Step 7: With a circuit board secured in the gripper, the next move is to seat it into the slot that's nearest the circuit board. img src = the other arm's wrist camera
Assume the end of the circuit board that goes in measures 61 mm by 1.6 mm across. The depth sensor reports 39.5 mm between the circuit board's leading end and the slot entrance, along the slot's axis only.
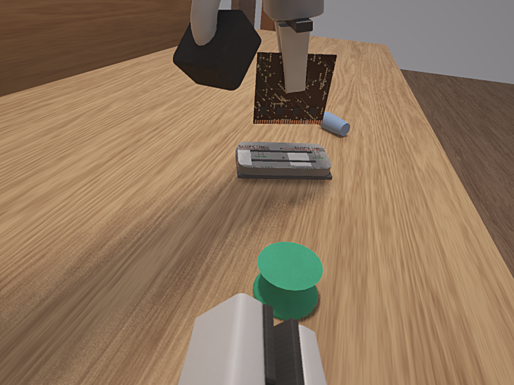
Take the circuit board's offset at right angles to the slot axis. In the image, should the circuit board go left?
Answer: No
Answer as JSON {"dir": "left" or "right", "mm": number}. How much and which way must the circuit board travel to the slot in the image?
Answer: {"dir": "right", "mm": 3}
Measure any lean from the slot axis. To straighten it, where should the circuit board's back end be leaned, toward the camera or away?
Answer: It should be leaned away from the camera.
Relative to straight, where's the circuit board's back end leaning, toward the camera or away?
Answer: It's leaning toward the camera.
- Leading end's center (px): (287, 123)
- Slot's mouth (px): (284, 160)
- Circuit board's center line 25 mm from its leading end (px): (291, 96)
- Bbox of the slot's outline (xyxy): [251, 159, 316, 162]
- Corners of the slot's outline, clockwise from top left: (251, 159), (315, 160), (316, 162), (251, 161)
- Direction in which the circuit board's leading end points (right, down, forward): [-0.06, 0.74, 0.67]
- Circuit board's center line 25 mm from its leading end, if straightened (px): (292, 96)
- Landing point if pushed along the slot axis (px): (281, 160)
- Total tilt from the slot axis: 2°
